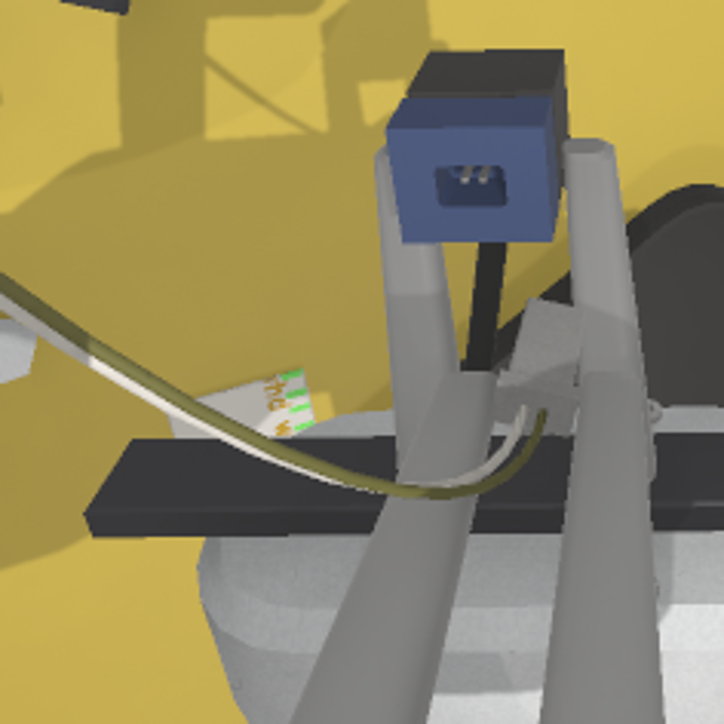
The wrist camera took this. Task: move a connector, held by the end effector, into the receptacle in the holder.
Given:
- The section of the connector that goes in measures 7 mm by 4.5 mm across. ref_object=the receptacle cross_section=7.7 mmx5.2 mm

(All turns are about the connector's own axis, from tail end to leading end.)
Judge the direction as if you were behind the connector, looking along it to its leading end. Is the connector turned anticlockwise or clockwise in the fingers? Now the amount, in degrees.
Clockwise, 15.5 degrees
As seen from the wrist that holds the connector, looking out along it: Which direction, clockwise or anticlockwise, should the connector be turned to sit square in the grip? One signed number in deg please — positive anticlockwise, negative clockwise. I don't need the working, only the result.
15.5
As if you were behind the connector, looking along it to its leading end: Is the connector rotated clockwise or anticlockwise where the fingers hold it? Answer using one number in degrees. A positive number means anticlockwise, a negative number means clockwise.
-15.5
